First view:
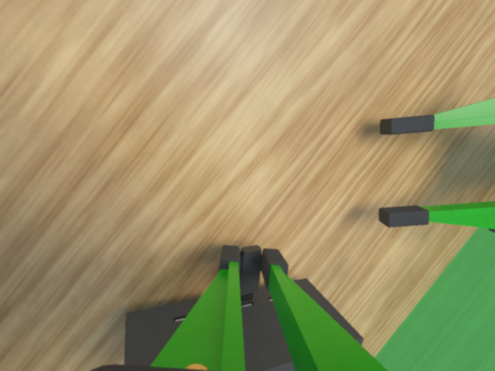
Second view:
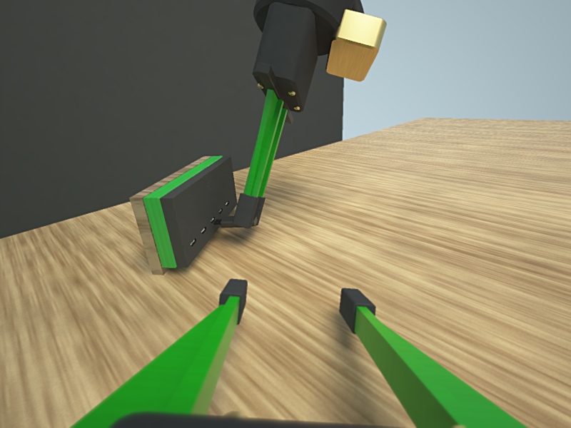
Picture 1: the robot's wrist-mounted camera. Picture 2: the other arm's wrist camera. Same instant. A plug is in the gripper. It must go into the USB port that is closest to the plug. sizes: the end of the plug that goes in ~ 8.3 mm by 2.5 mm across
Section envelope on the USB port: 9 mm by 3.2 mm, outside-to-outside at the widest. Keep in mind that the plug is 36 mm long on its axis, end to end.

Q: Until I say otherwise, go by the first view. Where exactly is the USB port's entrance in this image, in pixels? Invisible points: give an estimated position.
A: (246, 304)
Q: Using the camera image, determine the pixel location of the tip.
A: (246, 299)
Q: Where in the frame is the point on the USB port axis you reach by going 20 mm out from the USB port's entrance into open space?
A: (250, 275)
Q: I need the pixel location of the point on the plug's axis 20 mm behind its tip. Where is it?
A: (249, 271)
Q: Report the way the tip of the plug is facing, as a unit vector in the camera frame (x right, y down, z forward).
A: [-0.08, 0.95, 0.32]
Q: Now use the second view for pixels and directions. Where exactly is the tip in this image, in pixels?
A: (215, 222)
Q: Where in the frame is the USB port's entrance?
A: (213, 220)
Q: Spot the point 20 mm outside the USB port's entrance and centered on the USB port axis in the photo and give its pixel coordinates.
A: (235, 220)
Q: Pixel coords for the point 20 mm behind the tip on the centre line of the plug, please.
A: (237, 221)
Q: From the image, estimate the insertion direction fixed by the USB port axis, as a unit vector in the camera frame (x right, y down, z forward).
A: [-0.99, -0.01, 0.15]
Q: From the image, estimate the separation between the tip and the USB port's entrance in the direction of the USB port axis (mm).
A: 1.8
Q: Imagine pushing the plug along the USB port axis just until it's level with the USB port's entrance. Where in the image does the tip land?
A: (213, 222)
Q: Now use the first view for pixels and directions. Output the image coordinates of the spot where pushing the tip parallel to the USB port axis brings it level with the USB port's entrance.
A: (245, 302)
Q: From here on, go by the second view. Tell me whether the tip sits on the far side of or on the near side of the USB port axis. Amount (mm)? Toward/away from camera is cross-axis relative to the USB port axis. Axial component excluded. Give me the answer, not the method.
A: 0.4 mm to the far side
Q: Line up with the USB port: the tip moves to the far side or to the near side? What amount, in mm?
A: 0.4 mm to the near side
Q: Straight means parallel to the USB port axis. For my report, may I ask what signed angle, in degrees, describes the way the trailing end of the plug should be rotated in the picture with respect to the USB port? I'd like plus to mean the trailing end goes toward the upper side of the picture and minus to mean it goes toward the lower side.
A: -2°
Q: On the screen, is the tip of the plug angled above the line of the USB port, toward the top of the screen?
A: No
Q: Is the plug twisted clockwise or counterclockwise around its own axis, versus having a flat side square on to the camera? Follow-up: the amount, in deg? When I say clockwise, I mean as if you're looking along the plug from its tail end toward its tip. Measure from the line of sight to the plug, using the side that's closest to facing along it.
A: Can't tell exactly from this view: probably between 1° clockwise and 47° counterclockwise. A closer look or another angle would help.
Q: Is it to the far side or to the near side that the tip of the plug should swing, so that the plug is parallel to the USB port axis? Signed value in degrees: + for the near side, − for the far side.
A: -1
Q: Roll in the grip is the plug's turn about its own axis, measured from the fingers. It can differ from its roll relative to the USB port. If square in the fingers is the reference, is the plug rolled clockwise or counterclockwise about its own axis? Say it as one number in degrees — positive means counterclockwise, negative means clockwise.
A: 21
